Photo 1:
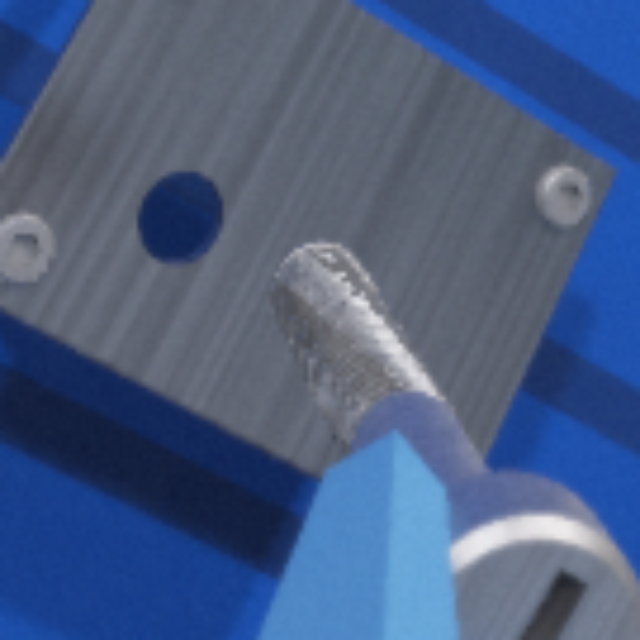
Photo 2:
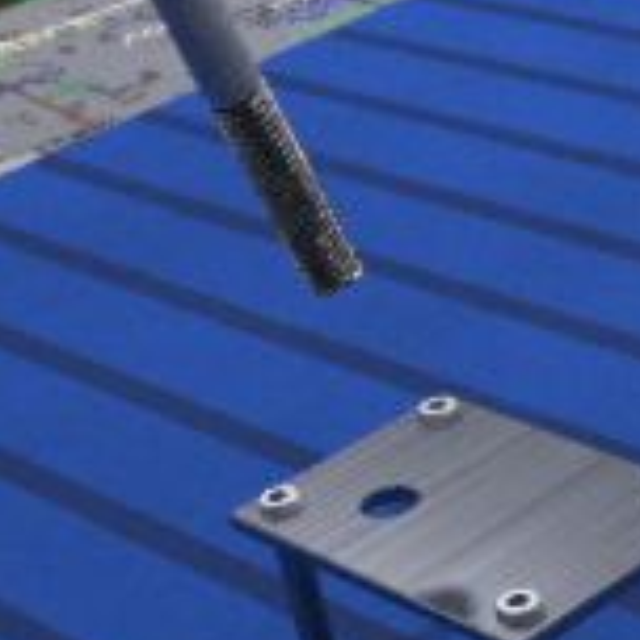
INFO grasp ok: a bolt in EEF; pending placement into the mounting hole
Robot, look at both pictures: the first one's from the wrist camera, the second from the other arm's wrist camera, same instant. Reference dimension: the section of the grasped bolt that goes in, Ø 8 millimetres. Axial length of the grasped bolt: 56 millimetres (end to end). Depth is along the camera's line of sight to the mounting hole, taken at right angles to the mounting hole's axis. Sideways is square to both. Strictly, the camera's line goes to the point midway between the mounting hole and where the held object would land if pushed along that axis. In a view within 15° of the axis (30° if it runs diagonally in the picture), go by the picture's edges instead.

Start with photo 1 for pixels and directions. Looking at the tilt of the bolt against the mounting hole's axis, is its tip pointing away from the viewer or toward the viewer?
away
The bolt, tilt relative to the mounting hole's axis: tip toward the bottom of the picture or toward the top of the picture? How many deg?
12° up
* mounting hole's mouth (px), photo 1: (181, 217)
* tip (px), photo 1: (316, 288)
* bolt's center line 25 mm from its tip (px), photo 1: (390, 420)
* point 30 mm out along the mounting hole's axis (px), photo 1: (297, 280)
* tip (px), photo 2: (335, 280)
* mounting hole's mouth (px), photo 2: (389, 502)
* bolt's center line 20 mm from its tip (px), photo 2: (268, 154)
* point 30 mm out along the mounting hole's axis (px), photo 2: (344, 312)
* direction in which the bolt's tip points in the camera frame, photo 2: [0.34, 0.74, 0.58]
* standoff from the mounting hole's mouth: 34.7 mm
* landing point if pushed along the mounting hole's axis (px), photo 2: (388, 501)
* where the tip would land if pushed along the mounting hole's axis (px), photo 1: (178, 214)
